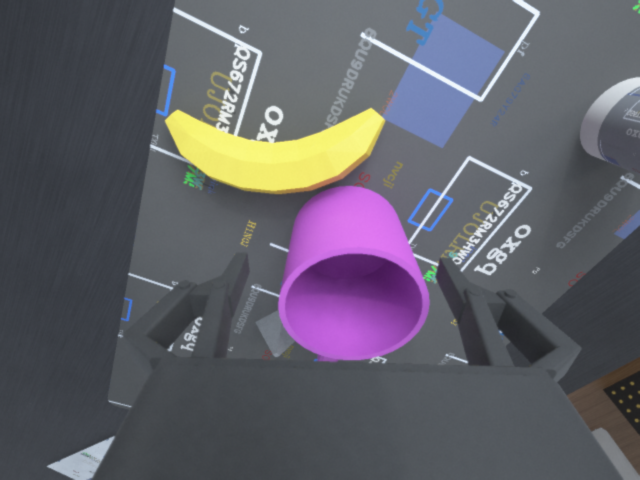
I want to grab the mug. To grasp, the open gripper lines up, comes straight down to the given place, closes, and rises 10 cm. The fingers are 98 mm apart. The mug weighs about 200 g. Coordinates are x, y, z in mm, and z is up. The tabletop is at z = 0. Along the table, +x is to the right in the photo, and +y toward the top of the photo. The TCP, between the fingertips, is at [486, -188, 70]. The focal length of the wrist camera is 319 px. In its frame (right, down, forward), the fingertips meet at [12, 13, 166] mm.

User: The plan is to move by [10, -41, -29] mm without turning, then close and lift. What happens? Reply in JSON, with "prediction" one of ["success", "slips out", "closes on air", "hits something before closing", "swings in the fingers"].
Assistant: {"prediction": "success"}

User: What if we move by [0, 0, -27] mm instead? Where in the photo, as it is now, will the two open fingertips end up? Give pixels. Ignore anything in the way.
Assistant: [258, 236] and [423, 240]

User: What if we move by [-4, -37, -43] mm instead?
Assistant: [262, 269] and [403, 273]

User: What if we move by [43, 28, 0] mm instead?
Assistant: [332, 214] and [541, 219]

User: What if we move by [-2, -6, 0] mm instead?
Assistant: [245, 271] and [430, 276]

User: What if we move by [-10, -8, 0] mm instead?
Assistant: [230, 274] and [414, 279]

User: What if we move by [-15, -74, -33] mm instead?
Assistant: [250, 319] and [384, 323]

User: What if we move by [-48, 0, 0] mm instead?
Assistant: [158, 261] and [345, 266]
